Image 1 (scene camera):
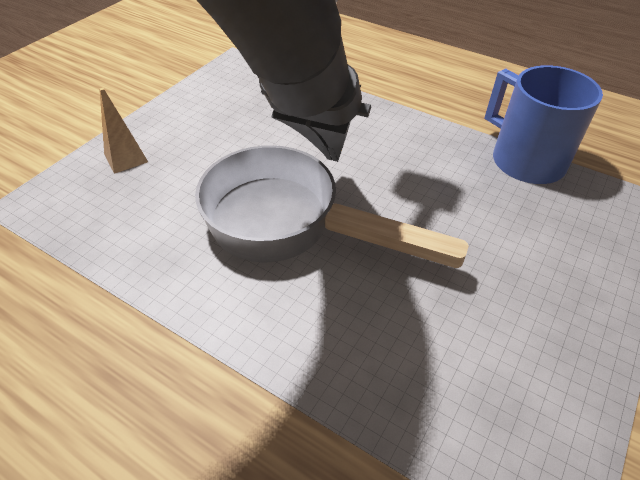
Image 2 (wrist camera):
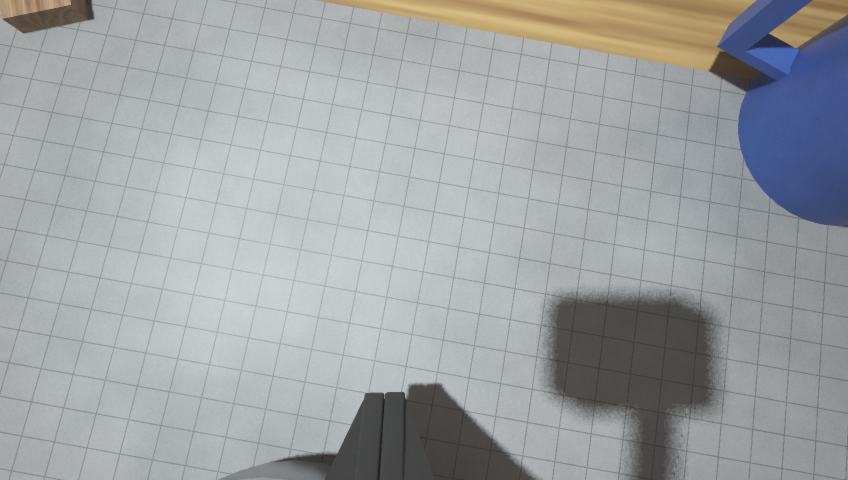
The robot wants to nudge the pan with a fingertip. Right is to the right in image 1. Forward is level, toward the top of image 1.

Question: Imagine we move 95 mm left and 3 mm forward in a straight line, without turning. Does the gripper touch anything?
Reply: Yes.
